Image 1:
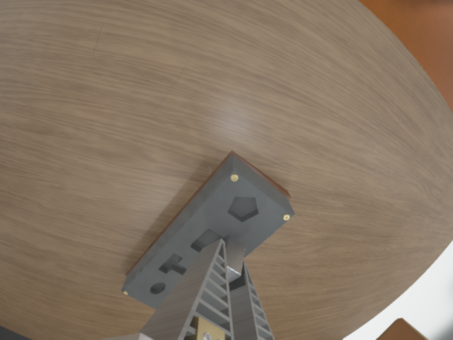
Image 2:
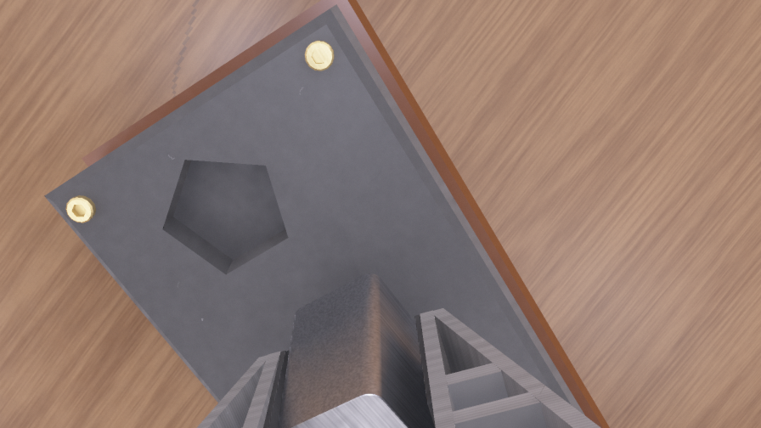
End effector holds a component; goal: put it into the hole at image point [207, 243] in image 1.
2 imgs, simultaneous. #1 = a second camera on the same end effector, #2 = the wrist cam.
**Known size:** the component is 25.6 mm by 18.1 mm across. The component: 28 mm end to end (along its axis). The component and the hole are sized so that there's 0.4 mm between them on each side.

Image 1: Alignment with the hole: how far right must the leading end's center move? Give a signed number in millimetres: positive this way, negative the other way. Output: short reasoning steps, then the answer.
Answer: Leading end at (227, 248), hole at (207, 243)
Gap along the axis ≈ 7.5 mm
Pushed straight in, it lands at (227, 242)
Its miss has a component of 19.4 px right
Scale that way ≈ 1.24 px/mm
Offset = 19.4 / 1.24 = 15.6 mm
Answer: -15.6
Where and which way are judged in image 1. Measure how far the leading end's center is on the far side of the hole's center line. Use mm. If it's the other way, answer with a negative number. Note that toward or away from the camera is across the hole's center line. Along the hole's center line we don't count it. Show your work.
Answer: Image 1: leading end at (227, 248), hole at (207, 243)
Image 2: leading end at (369, 336), hole at (350, 382)
Let g be the gap along the axis, d the offset away from image 1's camera, and s the offset to the right in image 1
s ≈ 15.7 mm
In image 1 it looks 2.8 mm out along the axis: 0.67 g + 0.74 d - 0.05 s = 2.8
In image 2 it looks 3.2 mm across the axis (right is positive): 0.95 d + 0.32 s = 3.2
Solving: g = 7.5 mm, d = -1.9 mm
Answer: -1.9
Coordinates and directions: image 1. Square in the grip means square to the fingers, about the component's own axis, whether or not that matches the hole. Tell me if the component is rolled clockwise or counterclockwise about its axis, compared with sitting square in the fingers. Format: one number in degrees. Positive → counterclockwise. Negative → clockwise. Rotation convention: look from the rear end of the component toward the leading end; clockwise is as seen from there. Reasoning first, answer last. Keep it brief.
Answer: Across its leading end, its midline runs from (218, 242) to (236, 254)
Square in the fingers, that would run from (220, 241) to (233, 255)
So it's rolled about 16° counterclockwise
Answer: +16
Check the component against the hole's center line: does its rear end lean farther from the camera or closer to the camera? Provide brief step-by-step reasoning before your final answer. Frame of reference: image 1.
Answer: Leading end at (227, 248)
10 mm back along its center line: (224, 257)
If it were straight, that would be at (227, 257)
The difference has a component of 0.6 px farther from the camera
At about 0.92 px/mm, that's 0.6 / 0.92 = 0.7 mm
Its rear end leans asin(0.7 / 10) = 4° that way, so its leading end points closer to the camera
Answer: Farther
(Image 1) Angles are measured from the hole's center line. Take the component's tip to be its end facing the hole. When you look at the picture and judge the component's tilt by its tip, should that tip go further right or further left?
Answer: The tip should go further left.
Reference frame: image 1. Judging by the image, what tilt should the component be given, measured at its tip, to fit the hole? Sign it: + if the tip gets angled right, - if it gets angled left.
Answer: -11°
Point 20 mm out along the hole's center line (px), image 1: (206, 260)
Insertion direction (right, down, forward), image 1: [0.00, -0.40, 0.92]
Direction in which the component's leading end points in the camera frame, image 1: [0.18, -0.45, 0.88]
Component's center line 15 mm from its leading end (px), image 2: (369, 398)
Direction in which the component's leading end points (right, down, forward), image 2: [-0.01, -0.52, 0.85]
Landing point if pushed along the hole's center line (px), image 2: (369, 317)
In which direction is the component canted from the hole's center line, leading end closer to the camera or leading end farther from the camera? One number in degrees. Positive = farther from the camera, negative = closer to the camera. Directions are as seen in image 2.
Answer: -11
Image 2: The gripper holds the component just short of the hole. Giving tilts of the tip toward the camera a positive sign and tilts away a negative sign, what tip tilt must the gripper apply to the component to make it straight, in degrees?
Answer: -11°
